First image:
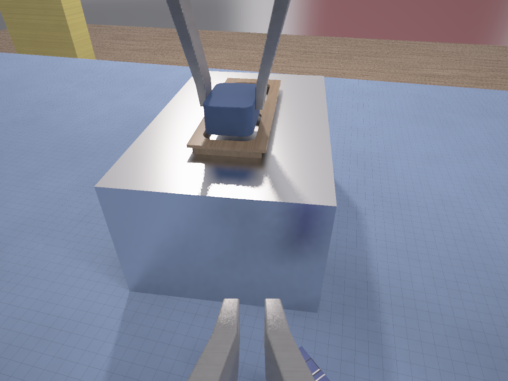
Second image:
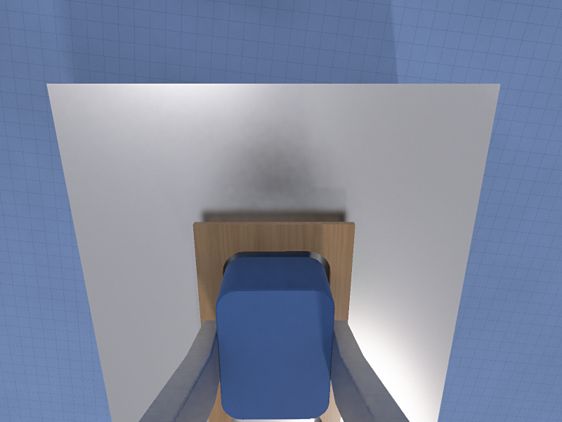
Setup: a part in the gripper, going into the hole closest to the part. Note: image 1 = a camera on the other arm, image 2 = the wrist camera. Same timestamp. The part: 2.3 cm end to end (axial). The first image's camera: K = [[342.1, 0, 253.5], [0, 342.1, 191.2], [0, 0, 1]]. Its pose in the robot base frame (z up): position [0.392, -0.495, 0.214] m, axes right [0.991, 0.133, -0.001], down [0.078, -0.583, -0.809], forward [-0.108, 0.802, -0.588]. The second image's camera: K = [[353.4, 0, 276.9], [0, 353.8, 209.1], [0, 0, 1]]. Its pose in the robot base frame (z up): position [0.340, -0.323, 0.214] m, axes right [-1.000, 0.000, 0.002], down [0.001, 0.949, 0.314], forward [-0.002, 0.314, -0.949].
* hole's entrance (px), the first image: (233, 124)
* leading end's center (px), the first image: (234, 121)
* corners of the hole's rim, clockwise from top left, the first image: (216, 109), (262, 112), (254, 142), (200, 138)
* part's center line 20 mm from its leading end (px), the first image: (232, 97)
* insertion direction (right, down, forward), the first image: [0.00, 0.81, 0.59]
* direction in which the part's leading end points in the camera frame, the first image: [0.01, 0.81, 0.59]
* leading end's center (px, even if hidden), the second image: (275, 317)
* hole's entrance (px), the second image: (276, 315)
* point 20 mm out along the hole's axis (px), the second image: (276, 350)
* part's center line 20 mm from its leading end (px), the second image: (275, 353)
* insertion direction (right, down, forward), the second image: [0.00, -0.31, 0.95]
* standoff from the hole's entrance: 3.4 mm
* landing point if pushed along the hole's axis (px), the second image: (275, 312)
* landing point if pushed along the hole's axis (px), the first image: (234, 125)
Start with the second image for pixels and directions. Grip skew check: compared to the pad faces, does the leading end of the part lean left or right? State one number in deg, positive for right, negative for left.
0
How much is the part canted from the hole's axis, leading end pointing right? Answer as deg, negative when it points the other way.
0
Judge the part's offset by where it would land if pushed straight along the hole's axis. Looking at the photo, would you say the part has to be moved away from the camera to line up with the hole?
Yes
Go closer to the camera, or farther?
Farther.
